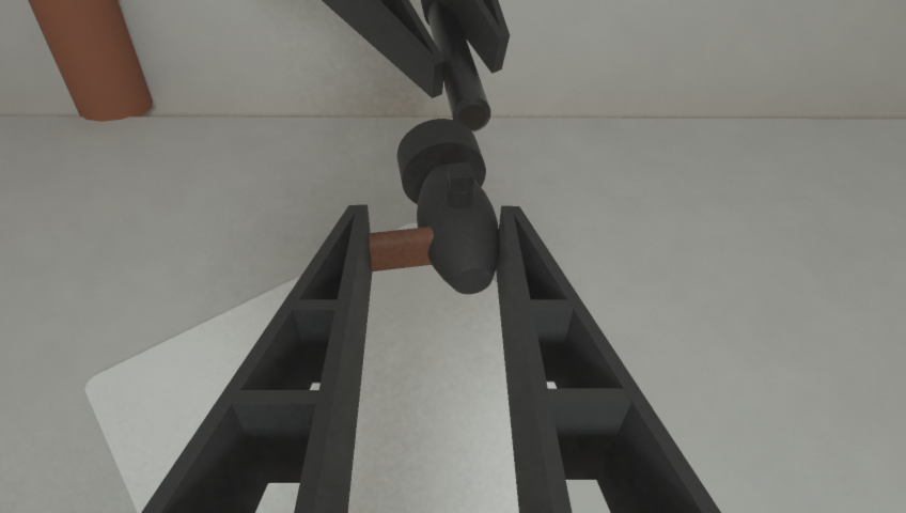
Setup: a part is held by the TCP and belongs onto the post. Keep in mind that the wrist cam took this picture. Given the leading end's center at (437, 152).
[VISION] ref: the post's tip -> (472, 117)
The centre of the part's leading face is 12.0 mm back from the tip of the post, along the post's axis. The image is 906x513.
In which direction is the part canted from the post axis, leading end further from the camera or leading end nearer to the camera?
Nearer
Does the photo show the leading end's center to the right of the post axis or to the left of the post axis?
Left
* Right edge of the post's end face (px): (486, 114)
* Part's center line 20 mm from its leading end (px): (455, 218)
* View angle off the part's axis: 38 deg
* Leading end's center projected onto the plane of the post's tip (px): (431, 122)
